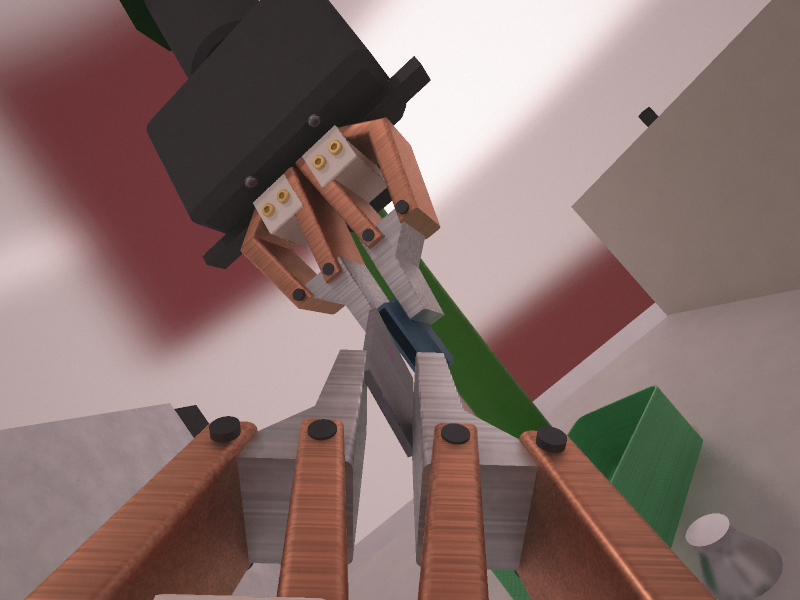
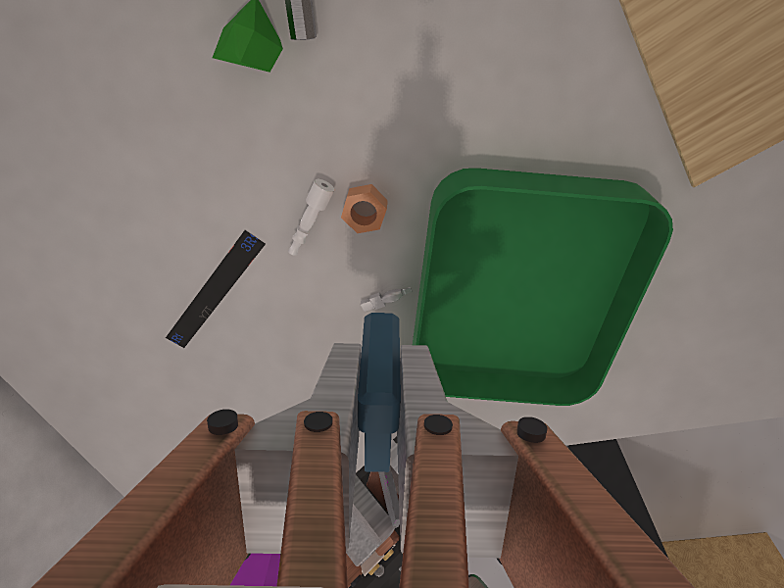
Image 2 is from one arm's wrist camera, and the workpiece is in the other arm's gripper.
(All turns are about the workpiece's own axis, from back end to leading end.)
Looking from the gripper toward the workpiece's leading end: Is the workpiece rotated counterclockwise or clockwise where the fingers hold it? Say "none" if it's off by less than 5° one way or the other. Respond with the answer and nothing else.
counterclockwise
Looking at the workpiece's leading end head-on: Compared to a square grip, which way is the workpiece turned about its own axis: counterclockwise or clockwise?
clockwise
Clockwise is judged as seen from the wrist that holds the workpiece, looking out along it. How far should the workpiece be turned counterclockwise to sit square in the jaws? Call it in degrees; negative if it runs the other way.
-26.8
